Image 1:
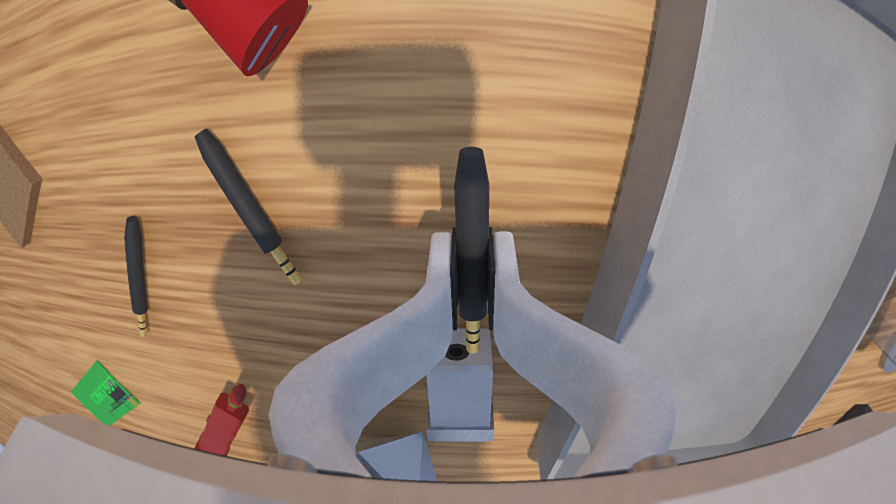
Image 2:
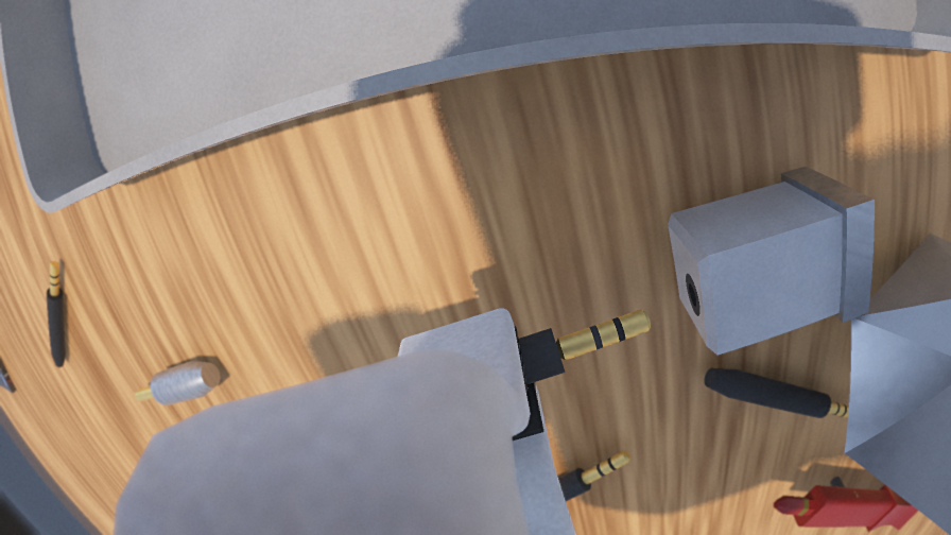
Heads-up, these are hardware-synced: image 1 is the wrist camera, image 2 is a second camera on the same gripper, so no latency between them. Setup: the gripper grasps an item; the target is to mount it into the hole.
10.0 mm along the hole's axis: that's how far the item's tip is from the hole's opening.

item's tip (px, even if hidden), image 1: (472, 349)
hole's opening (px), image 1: (456, 352)
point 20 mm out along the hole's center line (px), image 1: (455, 296)
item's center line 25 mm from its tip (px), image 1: (472, 276)
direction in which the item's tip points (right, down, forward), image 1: [0.04, 0.83, 0.56]
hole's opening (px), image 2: (692, 294)
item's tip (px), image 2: (647, 319)
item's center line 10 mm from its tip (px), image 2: (584, 341)
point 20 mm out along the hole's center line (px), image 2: (582, 324)
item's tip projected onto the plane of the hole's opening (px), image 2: (710, 301)
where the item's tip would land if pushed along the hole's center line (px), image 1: (472, 376)

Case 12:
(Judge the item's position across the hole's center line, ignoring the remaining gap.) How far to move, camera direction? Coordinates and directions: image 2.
11 mm away from the camera.

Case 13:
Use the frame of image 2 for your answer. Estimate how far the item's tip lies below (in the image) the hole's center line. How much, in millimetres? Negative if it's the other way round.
2

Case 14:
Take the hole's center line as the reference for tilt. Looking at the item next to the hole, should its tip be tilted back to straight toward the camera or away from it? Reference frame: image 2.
Its tip should be tilted back toward the camera.

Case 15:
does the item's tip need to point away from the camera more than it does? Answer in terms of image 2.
no

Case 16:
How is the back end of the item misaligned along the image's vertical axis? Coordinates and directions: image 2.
Tilted down
